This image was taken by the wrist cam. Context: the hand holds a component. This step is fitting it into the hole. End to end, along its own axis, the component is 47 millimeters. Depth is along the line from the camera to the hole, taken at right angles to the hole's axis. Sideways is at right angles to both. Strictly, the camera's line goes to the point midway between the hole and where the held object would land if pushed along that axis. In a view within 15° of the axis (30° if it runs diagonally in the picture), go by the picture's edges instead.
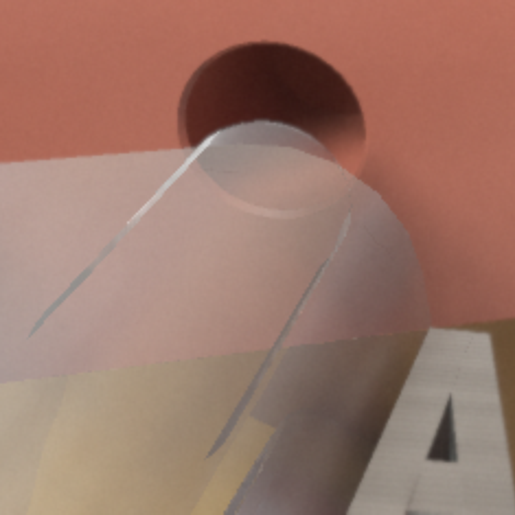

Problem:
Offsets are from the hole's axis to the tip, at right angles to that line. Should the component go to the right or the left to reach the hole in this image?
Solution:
The left
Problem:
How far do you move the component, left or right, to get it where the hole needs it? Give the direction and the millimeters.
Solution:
3 mm left
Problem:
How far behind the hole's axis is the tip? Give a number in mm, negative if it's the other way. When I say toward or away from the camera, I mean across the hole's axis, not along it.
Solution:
0
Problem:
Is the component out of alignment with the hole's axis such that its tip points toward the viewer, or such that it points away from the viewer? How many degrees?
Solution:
0°
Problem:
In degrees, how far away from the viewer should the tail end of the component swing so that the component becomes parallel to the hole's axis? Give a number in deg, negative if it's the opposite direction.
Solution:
0
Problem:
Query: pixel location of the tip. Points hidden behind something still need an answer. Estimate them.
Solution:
(269, 196)
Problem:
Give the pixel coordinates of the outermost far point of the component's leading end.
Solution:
(225, 252)
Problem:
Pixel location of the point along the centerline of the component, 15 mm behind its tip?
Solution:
(171, 329)
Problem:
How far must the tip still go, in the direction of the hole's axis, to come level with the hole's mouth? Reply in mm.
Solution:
6 mm
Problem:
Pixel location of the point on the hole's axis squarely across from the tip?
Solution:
(240, 170)
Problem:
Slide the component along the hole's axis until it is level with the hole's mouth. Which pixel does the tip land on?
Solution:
(300, 155)
